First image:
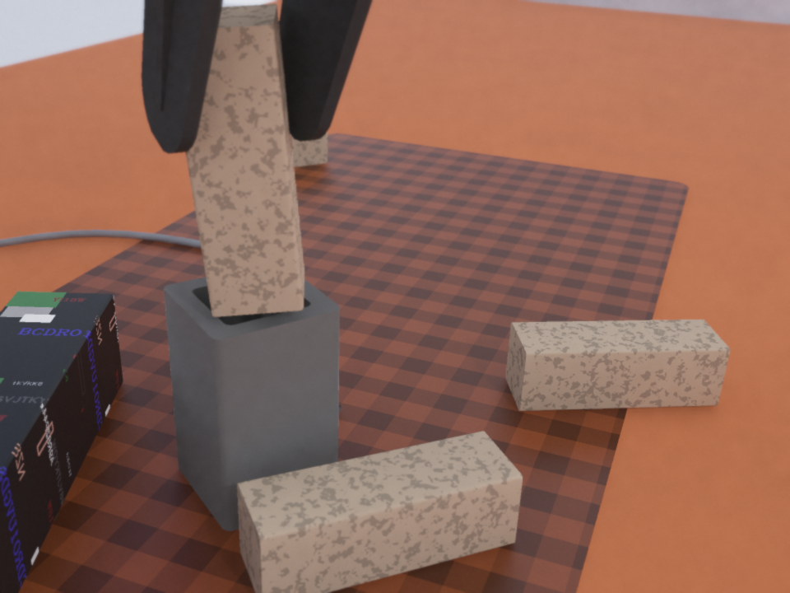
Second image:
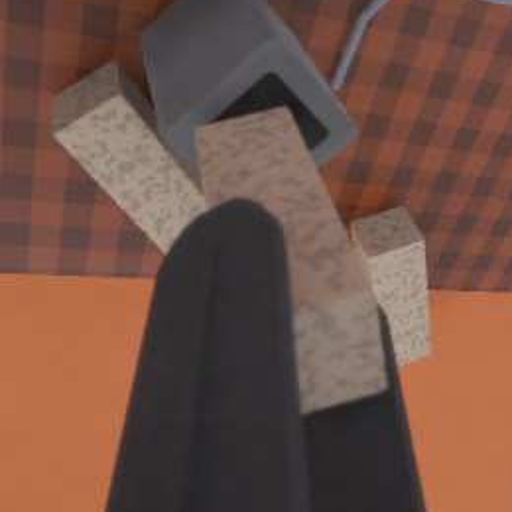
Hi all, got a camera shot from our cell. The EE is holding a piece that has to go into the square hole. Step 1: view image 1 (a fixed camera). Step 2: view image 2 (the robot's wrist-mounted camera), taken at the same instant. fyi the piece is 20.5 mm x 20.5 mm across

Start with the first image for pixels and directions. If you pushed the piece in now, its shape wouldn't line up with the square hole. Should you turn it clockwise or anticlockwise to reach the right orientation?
Turn it anticlockwise.
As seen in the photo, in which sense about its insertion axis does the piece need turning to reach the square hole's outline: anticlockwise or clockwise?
anticlockwise
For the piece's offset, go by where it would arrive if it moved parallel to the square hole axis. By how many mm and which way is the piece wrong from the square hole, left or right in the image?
2.3 mm right
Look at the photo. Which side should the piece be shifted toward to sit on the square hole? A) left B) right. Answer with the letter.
A
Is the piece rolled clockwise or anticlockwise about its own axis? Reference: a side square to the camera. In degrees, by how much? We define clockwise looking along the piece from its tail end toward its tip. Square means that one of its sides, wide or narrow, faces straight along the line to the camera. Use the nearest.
Clockwise, 7 degrees
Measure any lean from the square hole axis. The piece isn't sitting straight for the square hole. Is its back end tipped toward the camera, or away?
Toward
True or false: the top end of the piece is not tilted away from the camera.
True
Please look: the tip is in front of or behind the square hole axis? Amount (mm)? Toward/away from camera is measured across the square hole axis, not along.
In front, 4.7 mm
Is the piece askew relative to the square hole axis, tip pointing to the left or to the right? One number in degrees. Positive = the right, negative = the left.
5
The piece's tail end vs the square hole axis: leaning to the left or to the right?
Left
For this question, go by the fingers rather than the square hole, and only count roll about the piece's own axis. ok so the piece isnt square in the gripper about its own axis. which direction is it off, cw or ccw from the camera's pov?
cw
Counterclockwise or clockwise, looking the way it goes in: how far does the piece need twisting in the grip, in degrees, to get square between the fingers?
counterclockwise, 29 degrees
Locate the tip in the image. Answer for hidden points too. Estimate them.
(260, 291)
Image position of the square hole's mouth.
(250, 297)
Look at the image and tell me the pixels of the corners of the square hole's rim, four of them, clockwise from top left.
(189, 289), (271, 271), (313, 305), (227, 326)
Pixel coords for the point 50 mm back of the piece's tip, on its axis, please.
(232, 80)
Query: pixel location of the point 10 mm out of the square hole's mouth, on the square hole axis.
(249, 259)
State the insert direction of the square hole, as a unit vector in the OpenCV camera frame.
[-0.04, 0.90, 0.44]
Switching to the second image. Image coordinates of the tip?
(250, 159)
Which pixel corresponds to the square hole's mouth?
(264, 135)
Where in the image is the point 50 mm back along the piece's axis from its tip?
(296, 305)
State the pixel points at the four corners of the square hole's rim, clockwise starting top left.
(193, 137), (271, 68), (332, 134), (259, 195)
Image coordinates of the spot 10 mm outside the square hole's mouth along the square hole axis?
(275, 159)
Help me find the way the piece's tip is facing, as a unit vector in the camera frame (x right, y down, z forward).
[-0.23, -0.57, 0.79]
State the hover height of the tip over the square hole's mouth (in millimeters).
3.6 mm
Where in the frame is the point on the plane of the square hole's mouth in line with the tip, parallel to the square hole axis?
(247, 151)
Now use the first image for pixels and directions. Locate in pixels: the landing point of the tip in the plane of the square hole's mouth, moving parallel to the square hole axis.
(260, 305)
